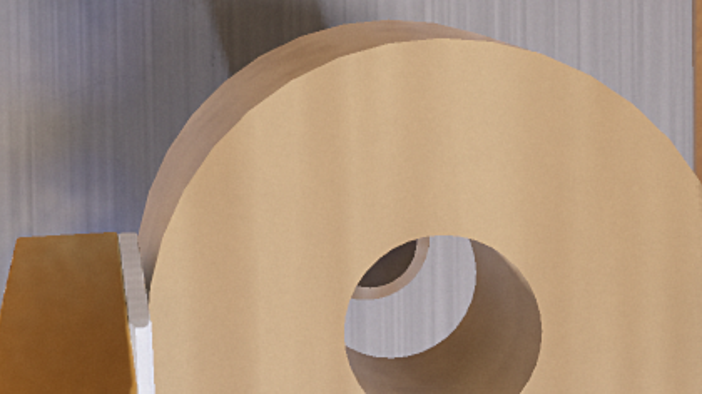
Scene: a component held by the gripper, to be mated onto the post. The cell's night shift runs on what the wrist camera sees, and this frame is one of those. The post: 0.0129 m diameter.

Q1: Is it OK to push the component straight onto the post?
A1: Yes. It's lined up and straight, so push it straight on.
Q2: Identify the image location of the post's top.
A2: (369, 241)
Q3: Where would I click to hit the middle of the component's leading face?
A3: (390, 273)
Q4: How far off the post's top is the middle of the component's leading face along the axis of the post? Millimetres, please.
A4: 7.9 mm
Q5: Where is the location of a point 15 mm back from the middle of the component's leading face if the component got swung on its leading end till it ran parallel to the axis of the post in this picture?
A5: (437, 326)
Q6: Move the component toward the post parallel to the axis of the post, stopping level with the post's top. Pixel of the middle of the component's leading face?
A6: (370, 250)
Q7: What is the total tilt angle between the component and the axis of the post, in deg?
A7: 0°
